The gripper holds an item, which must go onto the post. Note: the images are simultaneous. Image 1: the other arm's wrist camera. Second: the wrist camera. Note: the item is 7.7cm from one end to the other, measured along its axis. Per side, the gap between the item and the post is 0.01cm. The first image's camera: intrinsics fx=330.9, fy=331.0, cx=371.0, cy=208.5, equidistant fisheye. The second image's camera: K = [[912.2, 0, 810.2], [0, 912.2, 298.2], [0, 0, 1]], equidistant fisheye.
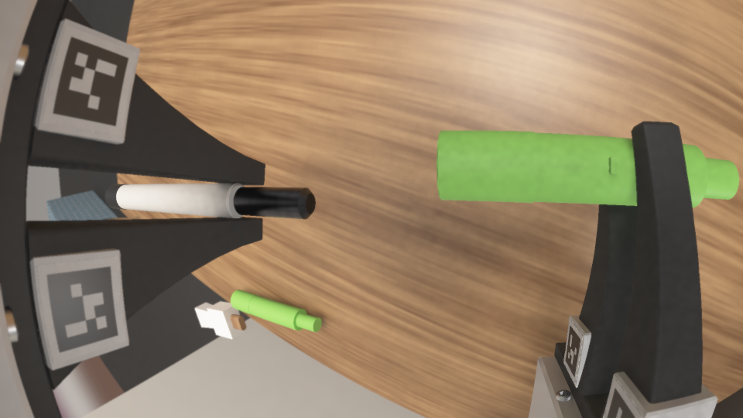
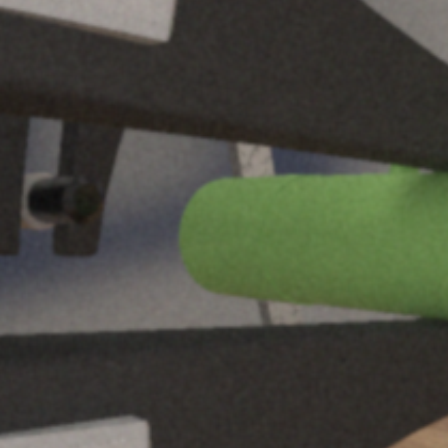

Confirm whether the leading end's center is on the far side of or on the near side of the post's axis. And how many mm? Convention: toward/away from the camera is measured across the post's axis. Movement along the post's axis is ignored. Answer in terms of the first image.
far side, 5 mm
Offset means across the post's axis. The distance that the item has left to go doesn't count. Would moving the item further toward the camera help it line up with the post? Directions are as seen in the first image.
Yes
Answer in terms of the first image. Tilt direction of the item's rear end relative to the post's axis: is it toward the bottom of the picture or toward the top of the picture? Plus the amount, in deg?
0°
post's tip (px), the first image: (310, 203)
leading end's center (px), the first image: (440, 165)
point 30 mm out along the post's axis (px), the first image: (439, 208)
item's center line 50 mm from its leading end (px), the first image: (648, 173)
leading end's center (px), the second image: (226, 236)
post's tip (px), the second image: (87, 199)
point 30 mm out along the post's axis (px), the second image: (169, 197)
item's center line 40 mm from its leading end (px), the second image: (419, 244)
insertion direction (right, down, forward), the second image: [-0.92, -0.07, 0.38]
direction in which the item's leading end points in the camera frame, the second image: [-0.93, -0.07, 0.37]
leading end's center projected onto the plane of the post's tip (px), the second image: (138, 232)
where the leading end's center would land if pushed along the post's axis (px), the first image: (321, 165)
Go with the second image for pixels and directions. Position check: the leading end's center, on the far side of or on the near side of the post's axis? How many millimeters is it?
far side, 10 mm
